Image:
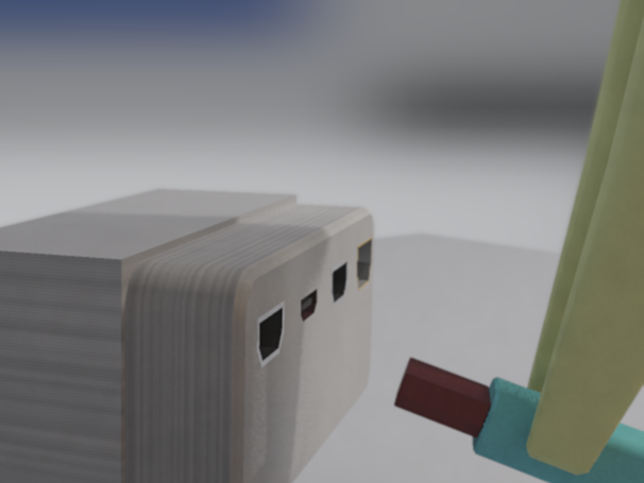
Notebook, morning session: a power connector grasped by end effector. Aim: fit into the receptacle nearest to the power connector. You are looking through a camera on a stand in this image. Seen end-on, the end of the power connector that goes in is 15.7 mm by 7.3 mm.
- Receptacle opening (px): [270, 334]
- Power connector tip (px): [401, 381]
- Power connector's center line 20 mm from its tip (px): [507, 422]
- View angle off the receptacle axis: 74.7°
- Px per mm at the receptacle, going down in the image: 5.1
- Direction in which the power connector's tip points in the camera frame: [-0.90, -0.33, 0.28]
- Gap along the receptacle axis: 25 mm
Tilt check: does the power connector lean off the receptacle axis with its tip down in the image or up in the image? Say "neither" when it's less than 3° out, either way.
Up
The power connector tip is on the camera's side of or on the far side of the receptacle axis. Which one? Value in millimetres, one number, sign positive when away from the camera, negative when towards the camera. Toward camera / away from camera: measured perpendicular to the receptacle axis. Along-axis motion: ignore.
6
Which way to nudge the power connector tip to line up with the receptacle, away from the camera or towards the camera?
Towards
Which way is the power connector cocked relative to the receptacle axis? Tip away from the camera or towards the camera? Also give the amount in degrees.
9.9° towards
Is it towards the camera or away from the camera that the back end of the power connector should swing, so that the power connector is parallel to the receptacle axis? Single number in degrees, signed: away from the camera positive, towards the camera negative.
-9.9
